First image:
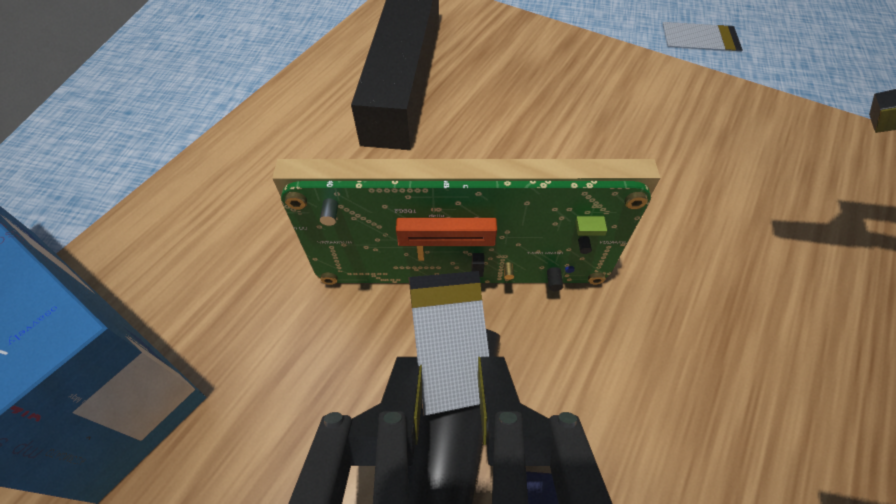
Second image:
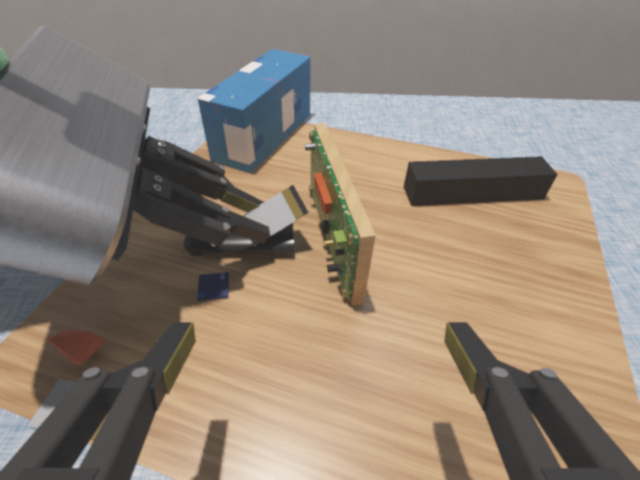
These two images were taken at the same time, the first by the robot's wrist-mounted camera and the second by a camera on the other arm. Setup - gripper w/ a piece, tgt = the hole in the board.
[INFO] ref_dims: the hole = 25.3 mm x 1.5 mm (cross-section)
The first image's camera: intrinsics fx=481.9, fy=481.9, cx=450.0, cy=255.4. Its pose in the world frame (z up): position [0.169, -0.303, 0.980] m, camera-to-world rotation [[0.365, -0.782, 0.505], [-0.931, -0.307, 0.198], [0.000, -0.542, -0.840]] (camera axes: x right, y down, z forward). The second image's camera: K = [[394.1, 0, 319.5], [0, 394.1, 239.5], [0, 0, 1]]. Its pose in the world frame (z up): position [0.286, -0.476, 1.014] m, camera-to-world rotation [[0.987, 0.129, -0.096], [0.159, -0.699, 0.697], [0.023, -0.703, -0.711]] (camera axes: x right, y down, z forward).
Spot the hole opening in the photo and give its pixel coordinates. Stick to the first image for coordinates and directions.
(446, 238)

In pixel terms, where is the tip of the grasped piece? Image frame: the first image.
(444, 274)

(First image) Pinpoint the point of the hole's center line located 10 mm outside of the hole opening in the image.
(446, 263)

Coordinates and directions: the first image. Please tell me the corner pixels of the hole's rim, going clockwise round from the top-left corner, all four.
(409, 237), (484, 237), (483, 239), (409, 240)

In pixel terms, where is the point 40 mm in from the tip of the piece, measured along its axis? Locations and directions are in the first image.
(458, 397)

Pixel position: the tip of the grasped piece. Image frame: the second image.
(301, 198)

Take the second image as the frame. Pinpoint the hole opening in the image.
(318, 193)

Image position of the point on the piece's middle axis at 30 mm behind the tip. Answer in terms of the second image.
(263, 221)

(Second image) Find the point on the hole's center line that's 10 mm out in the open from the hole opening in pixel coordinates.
(304, 195)

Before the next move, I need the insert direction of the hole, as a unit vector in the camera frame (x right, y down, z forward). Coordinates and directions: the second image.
[0.98, -0.14, 0.17]

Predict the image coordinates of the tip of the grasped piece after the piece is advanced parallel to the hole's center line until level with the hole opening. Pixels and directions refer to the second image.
(318, 196)

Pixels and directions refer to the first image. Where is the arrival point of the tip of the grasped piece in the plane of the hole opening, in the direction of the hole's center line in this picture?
(444, 243)

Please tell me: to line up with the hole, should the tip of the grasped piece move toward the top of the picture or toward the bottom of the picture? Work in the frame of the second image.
up

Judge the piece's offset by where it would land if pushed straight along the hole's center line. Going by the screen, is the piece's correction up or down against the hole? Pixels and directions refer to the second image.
The correction is up on the screen.

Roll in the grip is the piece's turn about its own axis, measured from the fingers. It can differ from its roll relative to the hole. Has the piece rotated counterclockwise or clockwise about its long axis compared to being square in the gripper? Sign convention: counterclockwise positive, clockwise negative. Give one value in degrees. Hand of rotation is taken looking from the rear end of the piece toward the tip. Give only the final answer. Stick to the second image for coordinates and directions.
-21.9

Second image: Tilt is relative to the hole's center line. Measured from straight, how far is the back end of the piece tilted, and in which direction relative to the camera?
12.1°, away from the camera

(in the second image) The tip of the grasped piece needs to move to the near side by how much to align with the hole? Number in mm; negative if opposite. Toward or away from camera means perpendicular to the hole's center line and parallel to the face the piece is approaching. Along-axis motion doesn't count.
2.4

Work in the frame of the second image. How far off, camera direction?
2.4 mm too far from the camera.

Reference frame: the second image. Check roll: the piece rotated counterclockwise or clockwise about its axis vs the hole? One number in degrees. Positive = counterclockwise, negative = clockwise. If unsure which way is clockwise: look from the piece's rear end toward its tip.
-20.3

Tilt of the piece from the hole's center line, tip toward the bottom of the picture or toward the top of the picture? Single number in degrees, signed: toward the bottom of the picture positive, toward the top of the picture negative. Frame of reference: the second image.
-24.5

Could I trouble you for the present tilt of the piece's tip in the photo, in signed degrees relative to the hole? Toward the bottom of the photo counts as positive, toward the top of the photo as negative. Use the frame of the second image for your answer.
-24.5°
